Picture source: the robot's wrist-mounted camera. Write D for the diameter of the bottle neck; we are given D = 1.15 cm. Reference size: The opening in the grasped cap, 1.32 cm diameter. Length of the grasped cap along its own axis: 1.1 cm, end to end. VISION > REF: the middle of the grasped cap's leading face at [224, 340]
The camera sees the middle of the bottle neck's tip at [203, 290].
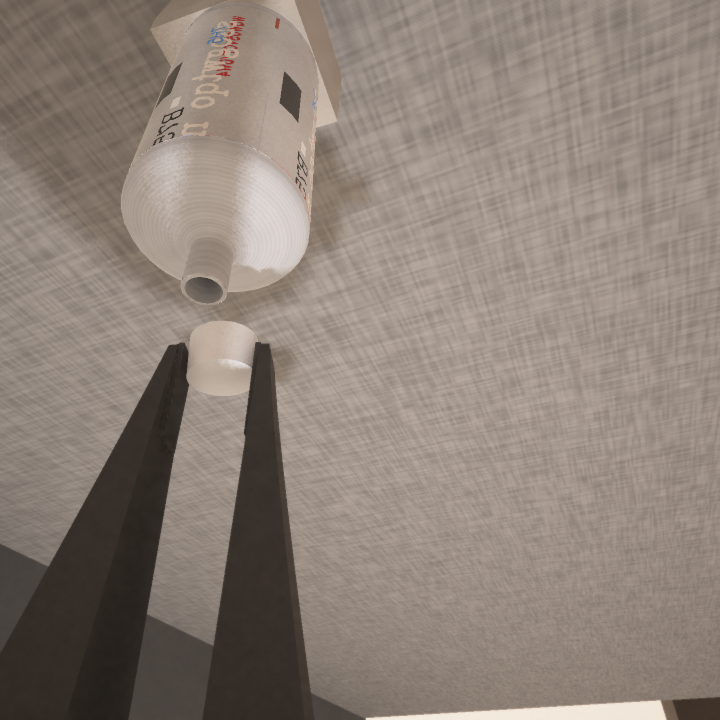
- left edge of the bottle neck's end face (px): [180, 285]
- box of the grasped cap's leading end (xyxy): [190, 319, 257, 359]
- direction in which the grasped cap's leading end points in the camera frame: [-0.10, -0.82, 0.56]
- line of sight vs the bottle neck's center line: 48°
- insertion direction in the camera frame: [-0.02, -0.80, 0.60]
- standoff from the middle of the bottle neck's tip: 10.7 mm
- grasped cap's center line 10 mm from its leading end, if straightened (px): [218, 372]
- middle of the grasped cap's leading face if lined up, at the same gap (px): [196, 322]

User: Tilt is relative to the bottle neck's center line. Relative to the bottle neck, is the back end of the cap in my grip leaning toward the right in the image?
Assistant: Yes

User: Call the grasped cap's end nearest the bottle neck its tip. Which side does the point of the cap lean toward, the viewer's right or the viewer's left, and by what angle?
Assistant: The viewer's left, 5°

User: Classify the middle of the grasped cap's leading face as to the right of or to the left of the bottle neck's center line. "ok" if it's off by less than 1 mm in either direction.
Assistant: right

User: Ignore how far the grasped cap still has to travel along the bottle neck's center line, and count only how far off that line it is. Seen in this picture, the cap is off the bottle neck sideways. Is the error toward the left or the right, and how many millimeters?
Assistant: Toward the right, 7.2 mm

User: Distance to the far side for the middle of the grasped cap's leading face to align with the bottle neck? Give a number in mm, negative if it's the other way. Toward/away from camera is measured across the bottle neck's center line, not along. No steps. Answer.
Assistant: -4.9
